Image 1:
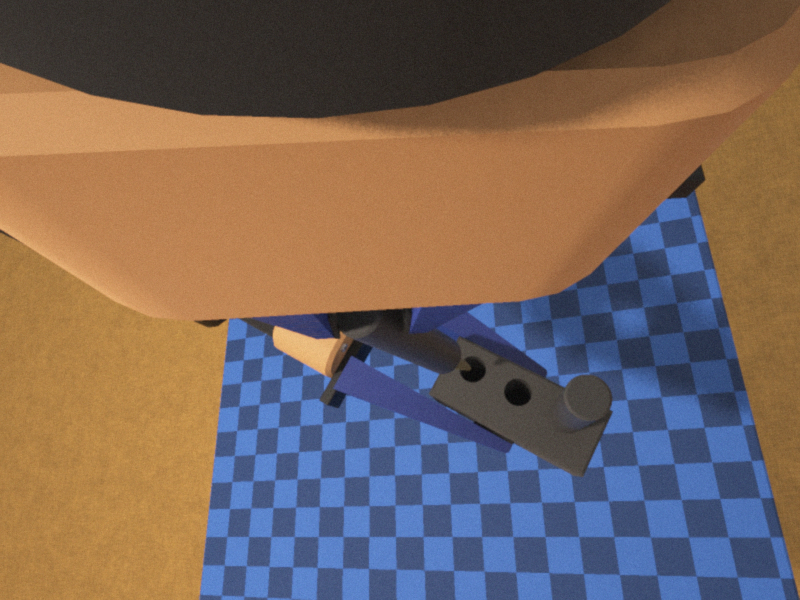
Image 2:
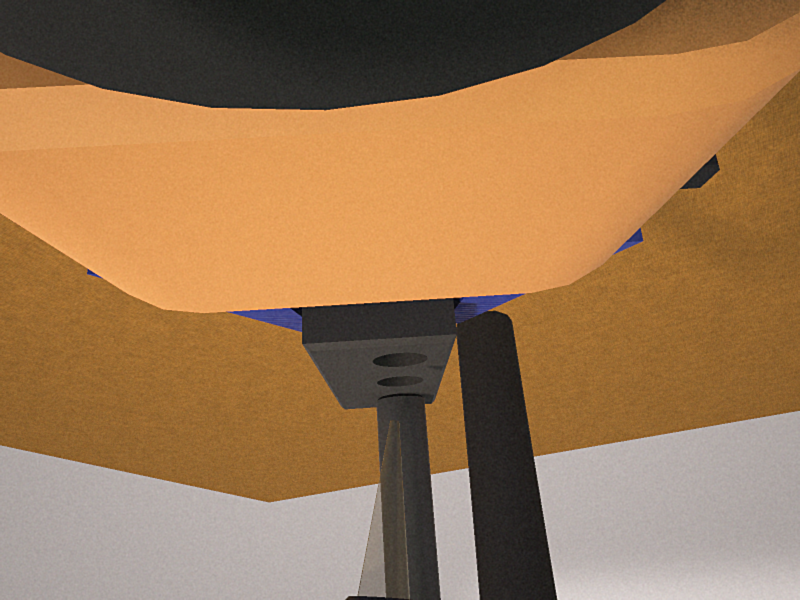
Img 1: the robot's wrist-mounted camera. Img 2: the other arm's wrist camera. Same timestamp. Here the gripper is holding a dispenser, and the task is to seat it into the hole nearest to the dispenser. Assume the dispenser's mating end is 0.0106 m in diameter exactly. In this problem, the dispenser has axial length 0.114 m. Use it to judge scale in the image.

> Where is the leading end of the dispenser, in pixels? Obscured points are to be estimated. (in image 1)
(469, 368)

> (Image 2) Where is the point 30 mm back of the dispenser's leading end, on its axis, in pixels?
(385, 562)

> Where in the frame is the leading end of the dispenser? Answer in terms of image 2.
(394, 421)

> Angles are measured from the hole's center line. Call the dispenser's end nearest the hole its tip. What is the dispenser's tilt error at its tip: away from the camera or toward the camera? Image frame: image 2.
The tip is off by 11° away from the camera.

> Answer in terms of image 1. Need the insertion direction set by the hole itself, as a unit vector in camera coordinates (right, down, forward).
[0.19, 0.29, 0.94]

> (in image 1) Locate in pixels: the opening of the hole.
(472, 369)

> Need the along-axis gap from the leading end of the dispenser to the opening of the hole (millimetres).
14.7 mm

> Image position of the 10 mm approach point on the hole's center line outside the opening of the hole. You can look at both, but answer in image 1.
(471, 365)

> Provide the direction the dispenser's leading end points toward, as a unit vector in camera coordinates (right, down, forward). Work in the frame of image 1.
[0.41, 0.26, 0.88]

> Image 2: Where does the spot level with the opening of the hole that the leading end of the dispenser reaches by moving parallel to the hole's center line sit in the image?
(390, 360)

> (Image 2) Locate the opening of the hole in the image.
(400, 360)

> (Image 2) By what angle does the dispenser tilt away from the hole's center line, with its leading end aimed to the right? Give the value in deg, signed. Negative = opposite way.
7

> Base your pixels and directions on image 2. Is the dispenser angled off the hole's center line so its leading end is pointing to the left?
no

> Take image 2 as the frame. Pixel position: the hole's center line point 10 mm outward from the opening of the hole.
(402, 400)

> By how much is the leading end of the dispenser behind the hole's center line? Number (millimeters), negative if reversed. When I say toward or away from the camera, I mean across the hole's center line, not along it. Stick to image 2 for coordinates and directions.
0.2

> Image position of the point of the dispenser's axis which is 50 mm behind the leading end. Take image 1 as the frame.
(432, 349)

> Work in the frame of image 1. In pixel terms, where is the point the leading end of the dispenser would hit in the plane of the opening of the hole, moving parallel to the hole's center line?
(471, 373)

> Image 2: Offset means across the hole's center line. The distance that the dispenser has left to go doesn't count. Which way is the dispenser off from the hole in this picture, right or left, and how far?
Left, 2.3 mm

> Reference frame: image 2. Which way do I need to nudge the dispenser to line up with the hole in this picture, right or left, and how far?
Right, 2.3 mm
